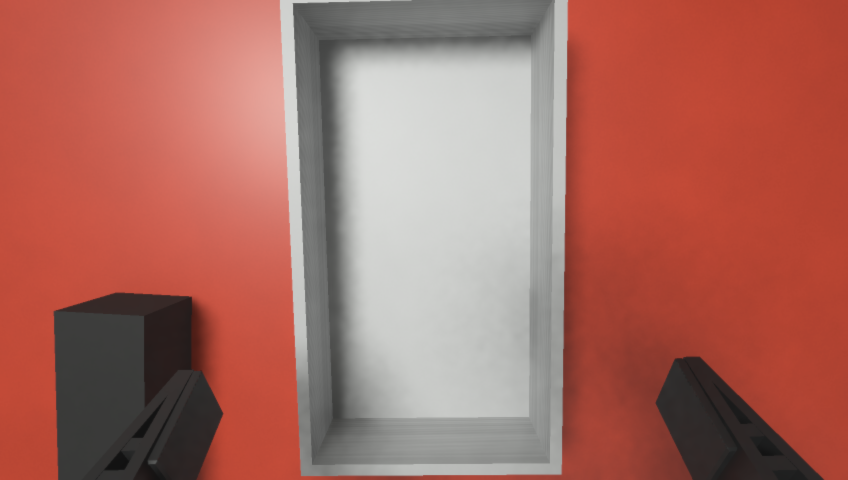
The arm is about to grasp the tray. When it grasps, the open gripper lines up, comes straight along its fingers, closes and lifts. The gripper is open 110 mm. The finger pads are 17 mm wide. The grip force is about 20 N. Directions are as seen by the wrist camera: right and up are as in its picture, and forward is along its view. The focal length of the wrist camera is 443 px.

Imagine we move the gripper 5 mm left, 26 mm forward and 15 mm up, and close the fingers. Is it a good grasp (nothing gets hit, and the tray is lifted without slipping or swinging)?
No
